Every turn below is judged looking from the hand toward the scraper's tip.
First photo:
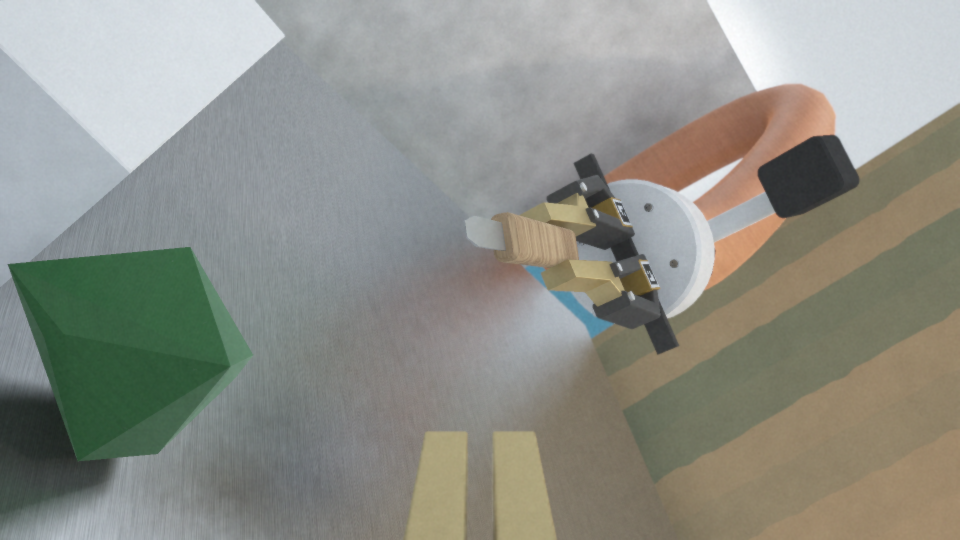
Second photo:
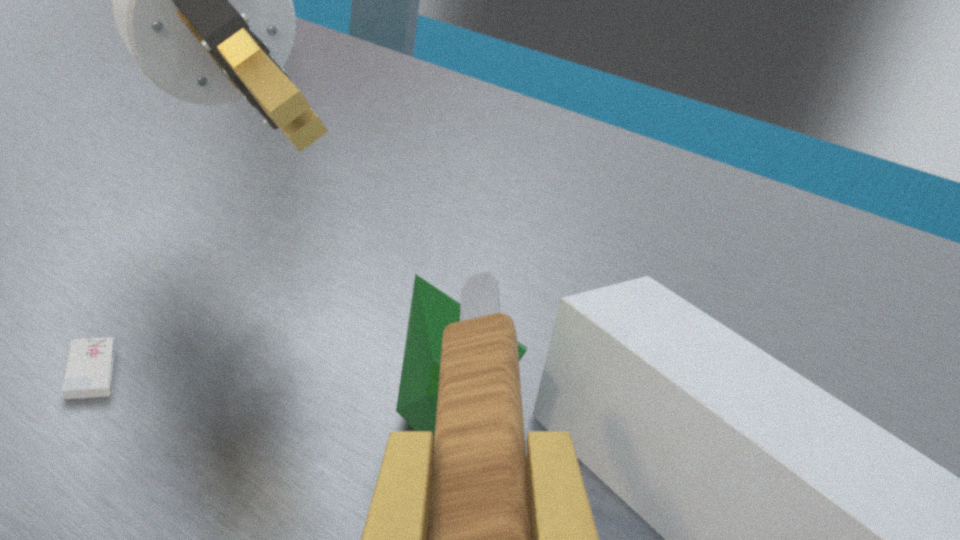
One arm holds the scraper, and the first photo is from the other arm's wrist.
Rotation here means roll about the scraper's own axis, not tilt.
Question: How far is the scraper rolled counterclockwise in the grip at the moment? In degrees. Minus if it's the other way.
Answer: 14.6

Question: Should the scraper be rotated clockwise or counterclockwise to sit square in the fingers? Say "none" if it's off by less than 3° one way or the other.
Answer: Clockwise

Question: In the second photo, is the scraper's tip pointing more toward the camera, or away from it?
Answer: Away
